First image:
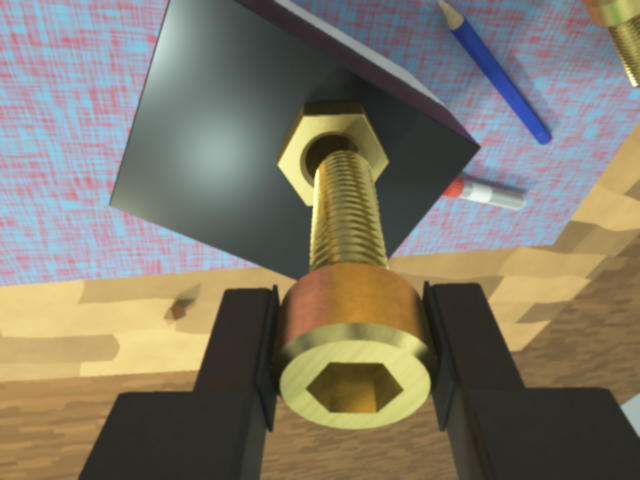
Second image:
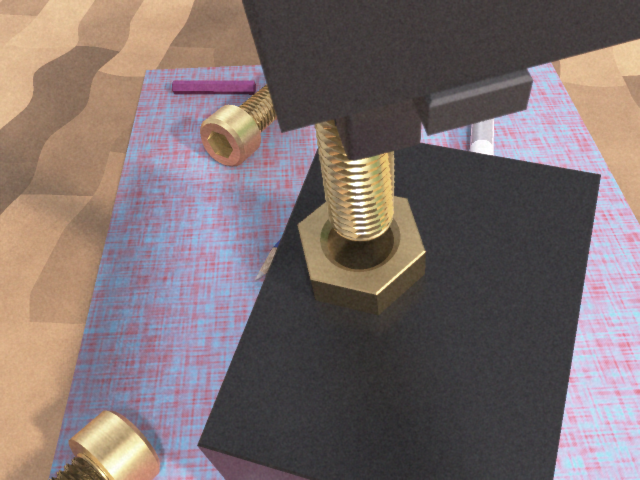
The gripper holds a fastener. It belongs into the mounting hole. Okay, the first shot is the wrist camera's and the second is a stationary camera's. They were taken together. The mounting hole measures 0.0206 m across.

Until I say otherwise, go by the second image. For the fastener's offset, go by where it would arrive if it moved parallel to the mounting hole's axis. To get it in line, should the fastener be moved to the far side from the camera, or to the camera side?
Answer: To the camera side, 4 mm.
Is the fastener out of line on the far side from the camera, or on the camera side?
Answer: On the far side from the camera, 4 mm.
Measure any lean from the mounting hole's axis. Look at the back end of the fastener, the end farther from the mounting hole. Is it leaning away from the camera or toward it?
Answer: Toward it
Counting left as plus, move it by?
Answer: 1 mm
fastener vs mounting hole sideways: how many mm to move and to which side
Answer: 1 mm, left
